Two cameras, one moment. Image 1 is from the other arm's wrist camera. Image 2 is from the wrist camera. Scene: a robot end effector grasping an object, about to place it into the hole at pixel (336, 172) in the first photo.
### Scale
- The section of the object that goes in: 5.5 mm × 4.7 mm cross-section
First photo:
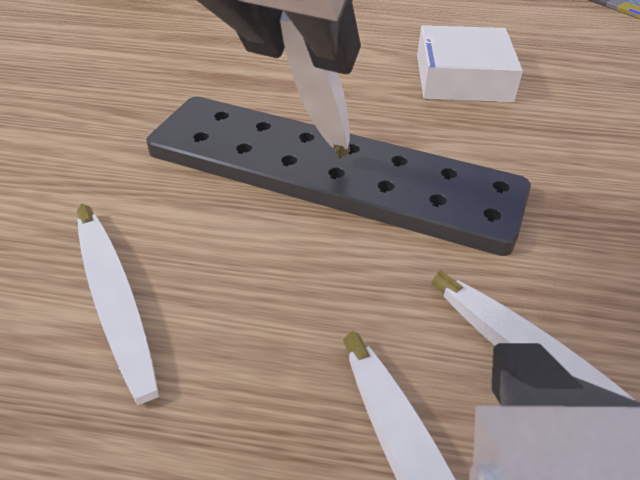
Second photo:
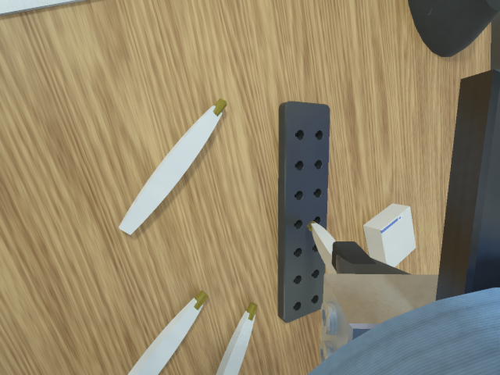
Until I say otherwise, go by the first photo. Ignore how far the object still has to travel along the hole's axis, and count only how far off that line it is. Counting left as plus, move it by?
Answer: 1.7 mm
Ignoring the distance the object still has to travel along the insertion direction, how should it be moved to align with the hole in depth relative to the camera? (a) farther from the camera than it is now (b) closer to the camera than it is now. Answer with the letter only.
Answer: b
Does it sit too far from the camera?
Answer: Yes.
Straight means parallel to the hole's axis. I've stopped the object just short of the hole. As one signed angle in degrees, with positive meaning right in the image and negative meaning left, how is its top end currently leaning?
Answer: -9°
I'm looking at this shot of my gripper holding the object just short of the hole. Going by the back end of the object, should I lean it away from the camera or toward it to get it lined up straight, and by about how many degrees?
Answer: Away from the camera, 32°
